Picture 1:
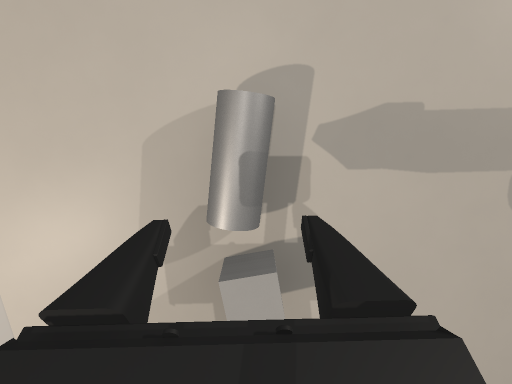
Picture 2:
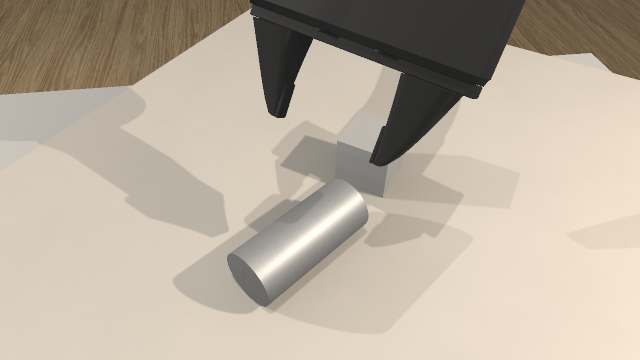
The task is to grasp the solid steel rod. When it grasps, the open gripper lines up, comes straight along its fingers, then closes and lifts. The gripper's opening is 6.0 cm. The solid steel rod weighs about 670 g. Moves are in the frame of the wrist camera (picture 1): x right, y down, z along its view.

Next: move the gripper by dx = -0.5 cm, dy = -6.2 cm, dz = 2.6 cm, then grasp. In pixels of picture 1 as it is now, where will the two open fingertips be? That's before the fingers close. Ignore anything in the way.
(174, 106) and (283, 103)

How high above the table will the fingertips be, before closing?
4.4 cm

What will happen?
The fingers miss it, and close on air.
